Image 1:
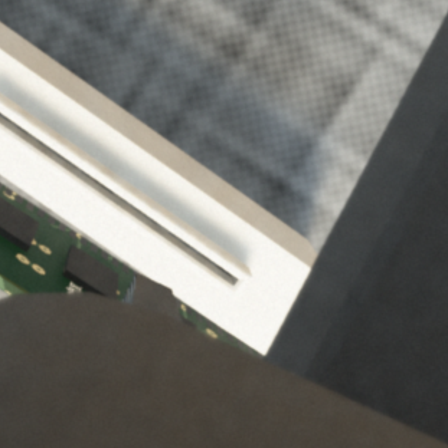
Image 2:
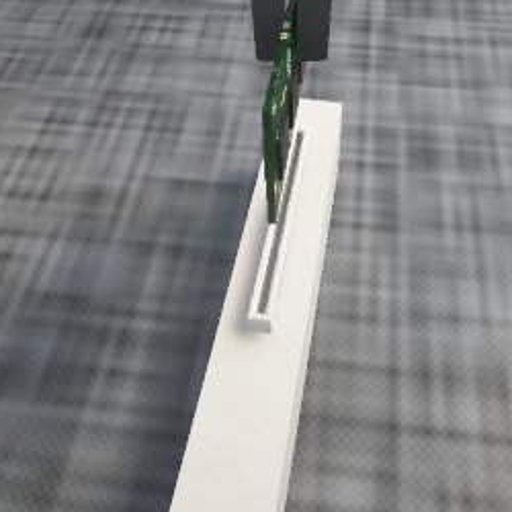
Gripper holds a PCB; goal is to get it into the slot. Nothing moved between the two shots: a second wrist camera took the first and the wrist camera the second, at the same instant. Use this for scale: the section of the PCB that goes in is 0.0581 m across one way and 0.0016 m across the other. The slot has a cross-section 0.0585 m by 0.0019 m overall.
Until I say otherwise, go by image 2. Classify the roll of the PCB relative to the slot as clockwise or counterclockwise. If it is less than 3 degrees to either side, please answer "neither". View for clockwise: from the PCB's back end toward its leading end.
neither
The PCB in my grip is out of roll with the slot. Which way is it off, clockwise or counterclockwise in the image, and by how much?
Counterclockwise, by 2°.
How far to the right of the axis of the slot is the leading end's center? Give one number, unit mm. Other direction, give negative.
2.7
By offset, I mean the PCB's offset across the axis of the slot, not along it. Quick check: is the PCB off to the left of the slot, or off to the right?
It's off to the right.
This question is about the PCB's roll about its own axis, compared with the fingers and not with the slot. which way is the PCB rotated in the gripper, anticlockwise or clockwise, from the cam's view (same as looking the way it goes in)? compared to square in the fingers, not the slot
clockwise
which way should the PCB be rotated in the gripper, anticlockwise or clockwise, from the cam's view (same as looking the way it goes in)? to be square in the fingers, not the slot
anticlockwise
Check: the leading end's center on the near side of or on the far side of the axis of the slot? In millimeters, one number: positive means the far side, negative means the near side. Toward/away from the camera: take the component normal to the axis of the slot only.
4.2
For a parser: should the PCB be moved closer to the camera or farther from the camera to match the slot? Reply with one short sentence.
It should be moved closer to the camera.
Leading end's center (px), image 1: (128, 271)
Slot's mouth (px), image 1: (115, 199)
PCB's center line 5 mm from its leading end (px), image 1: (128, 282)
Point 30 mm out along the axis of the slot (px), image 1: (111, 248)
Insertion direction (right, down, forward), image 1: [0.00, -0.14, 0.99]
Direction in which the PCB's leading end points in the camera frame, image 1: [0.01, -0.13, 0.99]
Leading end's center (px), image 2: (291, 123)
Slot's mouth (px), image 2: (282, 210)
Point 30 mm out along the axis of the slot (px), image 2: (280, 132)
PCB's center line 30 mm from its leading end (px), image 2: (291, 20)
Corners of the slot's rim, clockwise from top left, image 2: (296, 131), (303, 132), (264, 310), (256, 309)
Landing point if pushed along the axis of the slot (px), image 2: (292, 197)
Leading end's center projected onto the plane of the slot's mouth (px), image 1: (129, 220)
